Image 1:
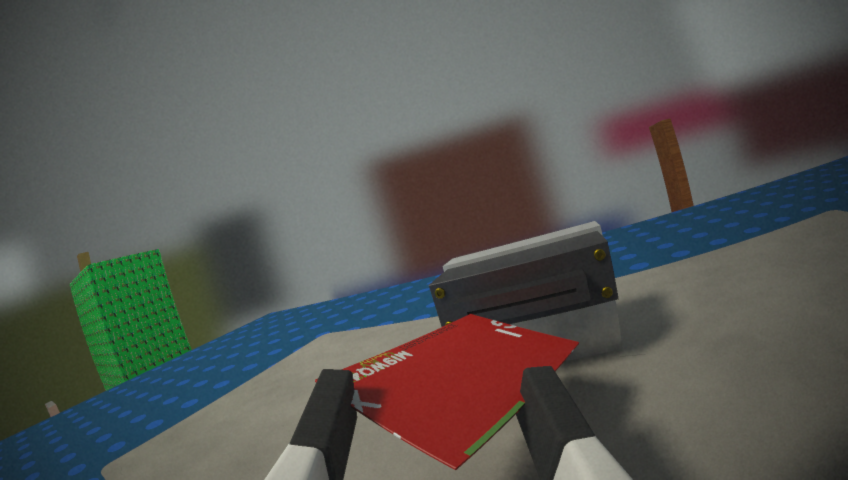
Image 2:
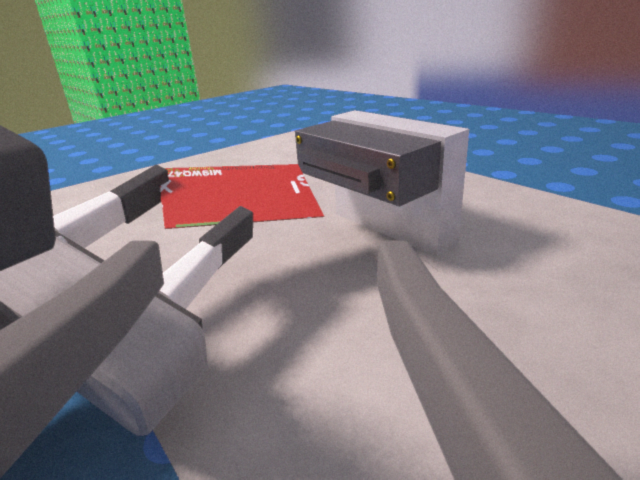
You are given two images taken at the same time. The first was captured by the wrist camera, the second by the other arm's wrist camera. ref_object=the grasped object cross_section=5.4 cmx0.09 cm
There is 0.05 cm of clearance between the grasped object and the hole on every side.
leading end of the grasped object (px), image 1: x=521, y=328
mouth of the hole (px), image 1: x=520, y=302
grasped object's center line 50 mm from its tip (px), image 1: x=454, y=372
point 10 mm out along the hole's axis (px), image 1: x=518, y=309
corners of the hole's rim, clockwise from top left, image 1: x=467, y=312, x=575, y=288, x=575, y=291, x=468, y=315
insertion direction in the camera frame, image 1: [0.36, -0.17, 0.92]
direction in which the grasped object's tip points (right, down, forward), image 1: [0.67, -0.10, 0.74]
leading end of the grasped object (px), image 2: x=310, y=188
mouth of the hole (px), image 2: x=330, y=171
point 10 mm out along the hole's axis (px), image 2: x=317, y=175
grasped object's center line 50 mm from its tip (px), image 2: x=227, y=192
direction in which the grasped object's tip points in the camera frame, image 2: [0.93, -0.09, 0.35]
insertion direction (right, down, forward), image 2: [0.76, -0.34, 0.55]
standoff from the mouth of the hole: 16.7 mm
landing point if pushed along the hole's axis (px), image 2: x=330, y=181
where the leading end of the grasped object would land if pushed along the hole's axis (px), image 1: x=524, y=314

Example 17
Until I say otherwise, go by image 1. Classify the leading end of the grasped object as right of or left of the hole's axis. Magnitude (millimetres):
right, 3.0 mm

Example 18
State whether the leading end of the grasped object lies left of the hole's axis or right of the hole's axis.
right

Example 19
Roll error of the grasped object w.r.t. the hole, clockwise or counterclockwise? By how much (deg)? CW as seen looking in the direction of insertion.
clockwise, 19°

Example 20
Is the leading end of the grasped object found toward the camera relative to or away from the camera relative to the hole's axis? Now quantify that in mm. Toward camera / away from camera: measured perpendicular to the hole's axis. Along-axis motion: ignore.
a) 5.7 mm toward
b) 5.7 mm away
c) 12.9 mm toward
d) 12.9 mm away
b
